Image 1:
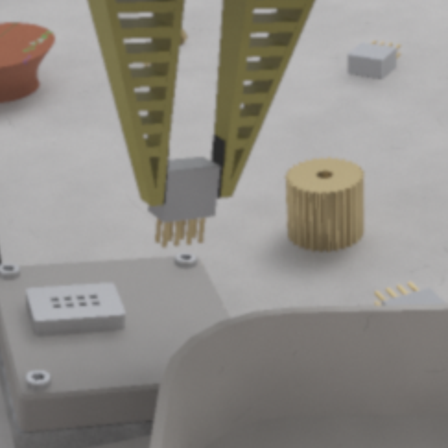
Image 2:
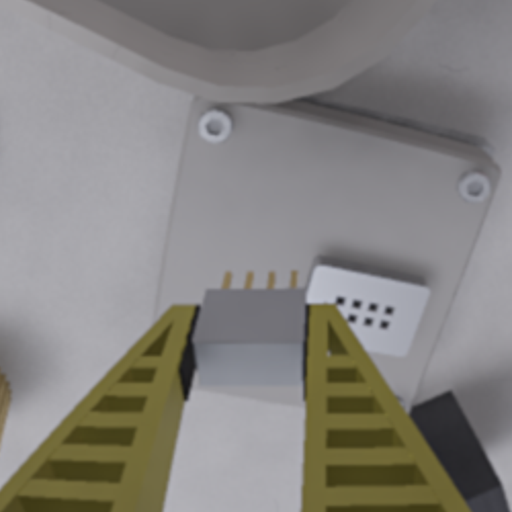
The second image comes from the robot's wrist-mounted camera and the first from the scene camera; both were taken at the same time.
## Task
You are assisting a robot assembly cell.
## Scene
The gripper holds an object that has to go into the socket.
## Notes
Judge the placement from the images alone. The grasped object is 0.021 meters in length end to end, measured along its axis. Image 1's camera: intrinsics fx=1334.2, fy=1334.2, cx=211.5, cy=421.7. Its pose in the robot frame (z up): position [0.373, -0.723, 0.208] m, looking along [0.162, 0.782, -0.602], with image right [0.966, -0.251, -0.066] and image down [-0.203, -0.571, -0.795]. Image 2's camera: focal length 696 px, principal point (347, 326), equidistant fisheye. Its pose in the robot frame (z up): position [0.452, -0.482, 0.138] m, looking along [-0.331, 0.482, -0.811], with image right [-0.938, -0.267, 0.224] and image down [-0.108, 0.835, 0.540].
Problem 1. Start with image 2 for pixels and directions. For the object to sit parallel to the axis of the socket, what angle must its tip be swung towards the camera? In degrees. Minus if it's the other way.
-4
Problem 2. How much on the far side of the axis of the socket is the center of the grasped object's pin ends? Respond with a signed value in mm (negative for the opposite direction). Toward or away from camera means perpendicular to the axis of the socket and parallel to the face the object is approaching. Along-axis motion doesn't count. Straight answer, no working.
-22
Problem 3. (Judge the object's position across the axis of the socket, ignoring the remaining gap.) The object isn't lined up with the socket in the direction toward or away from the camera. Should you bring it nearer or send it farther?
Farther
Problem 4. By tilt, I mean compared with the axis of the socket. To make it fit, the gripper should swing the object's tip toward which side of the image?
Left
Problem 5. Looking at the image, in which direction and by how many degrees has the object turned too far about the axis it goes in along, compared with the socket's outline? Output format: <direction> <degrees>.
counterclockwise 15
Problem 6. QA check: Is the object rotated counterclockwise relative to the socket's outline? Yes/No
Yes
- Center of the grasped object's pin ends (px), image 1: (179, 242)
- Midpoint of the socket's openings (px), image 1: (75, 301)
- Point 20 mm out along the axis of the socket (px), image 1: (75, 234)
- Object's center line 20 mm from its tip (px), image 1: (185, 166)
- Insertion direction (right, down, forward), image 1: [-0.07, 0.82, 0.57]
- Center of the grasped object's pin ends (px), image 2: (262, 283)
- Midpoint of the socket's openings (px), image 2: (362, 313)
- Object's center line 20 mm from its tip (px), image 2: (250, 361)
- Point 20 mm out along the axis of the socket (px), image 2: (375, 369)
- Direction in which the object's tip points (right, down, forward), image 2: [-0.02, -0.59, 0.81]
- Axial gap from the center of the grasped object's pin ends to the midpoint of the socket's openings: 24 mm
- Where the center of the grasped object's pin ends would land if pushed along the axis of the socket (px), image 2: (264, 224)
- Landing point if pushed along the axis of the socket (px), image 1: (174, 322)
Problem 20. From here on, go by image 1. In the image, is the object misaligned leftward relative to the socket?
No
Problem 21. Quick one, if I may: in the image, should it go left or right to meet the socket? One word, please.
left
